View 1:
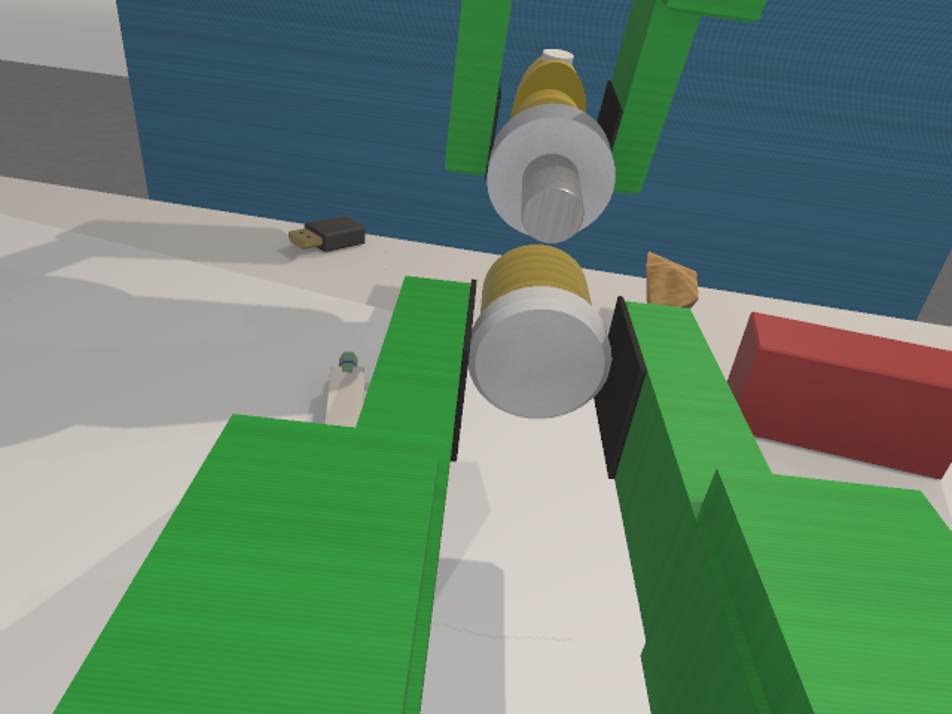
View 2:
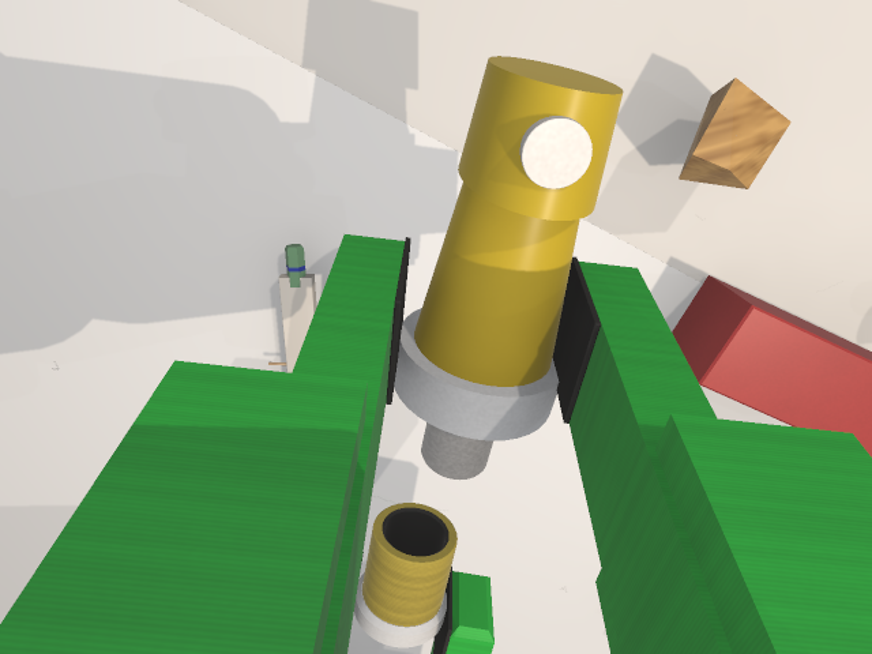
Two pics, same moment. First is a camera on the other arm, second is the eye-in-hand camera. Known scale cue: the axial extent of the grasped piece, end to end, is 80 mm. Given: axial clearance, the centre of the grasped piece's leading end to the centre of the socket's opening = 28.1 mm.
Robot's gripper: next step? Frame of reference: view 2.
Tilt the grasped piece's tail end 7.2° away from the camera, pivoting on its tip. Shift the grasped piece 4.8 mm left and 6.0 mm away from the camera. Then slide it straight in.
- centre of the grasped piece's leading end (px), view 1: [552, 216]
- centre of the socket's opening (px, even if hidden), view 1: [534, 292]
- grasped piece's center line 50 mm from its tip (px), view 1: [548, 137]
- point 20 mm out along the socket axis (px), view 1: [531, 253]
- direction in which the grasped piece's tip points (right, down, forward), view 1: [-0.06, 0.64, -0.77]
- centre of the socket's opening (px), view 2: [415, 530]
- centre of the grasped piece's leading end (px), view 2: [453, 456]
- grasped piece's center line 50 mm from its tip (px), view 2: [507, 249]
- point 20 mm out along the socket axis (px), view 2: [429, 465]
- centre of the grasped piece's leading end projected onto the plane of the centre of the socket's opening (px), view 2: [431, 552]
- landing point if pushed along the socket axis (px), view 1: [560, 266]
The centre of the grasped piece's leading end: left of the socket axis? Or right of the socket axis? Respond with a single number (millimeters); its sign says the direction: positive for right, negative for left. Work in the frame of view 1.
+5.7
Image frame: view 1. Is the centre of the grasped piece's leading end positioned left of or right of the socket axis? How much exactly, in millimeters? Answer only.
right, 5.7 mm
